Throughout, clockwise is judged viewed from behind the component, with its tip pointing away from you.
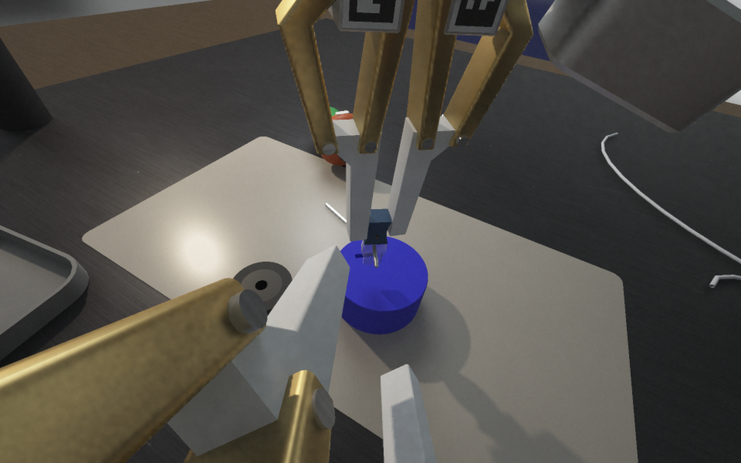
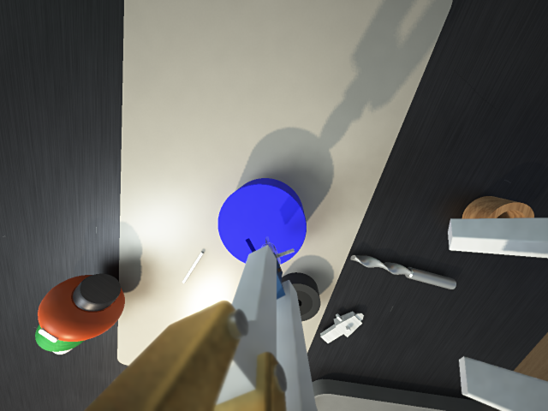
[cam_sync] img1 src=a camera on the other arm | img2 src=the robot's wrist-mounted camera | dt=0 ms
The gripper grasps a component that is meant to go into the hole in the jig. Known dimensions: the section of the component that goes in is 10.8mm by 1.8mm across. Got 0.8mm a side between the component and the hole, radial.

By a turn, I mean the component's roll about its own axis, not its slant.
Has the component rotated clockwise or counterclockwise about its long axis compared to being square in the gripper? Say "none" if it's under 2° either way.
clockwise
